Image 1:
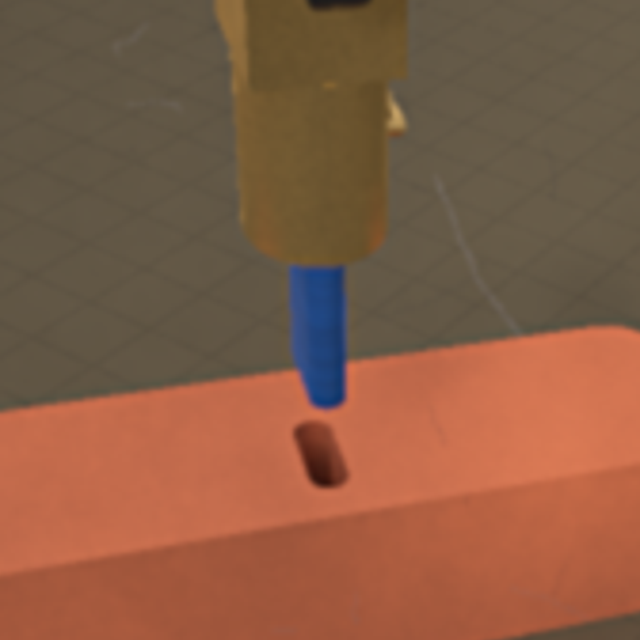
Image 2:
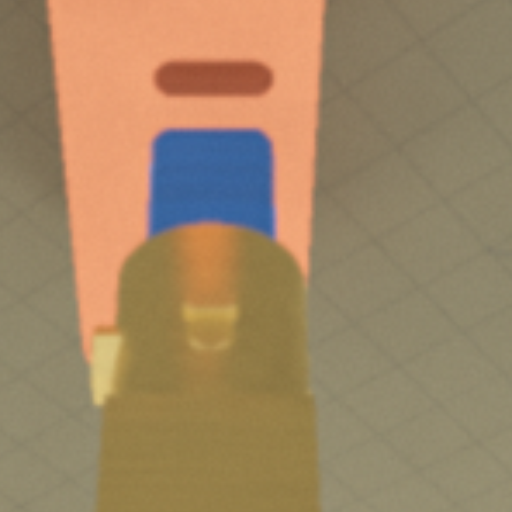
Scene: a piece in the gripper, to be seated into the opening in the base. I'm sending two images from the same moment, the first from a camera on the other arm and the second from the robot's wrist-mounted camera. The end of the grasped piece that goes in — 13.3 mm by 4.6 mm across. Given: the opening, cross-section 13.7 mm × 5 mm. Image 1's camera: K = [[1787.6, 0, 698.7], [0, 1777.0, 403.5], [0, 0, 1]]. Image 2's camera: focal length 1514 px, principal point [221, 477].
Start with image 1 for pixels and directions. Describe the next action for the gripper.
It's lined up and straight, so push it straight in.
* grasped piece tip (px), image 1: [319, 378]
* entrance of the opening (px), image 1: [320, 453]
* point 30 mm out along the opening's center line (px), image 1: [314, 250]
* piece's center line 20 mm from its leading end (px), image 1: [315, 237]
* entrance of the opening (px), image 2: [213, 79]
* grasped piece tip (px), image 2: [212, 143]
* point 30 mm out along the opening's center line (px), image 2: [212, 260]
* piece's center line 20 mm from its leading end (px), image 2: [211, 271]
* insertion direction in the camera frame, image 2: [0.00, -0.77, 0.63]
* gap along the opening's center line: 11.7 mm
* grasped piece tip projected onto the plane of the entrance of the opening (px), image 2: [212, 78]
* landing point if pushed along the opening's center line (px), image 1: [321, 453]
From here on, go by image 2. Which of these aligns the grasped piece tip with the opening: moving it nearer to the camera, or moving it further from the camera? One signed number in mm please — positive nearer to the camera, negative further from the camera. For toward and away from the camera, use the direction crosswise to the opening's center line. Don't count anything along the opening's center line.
-0.1
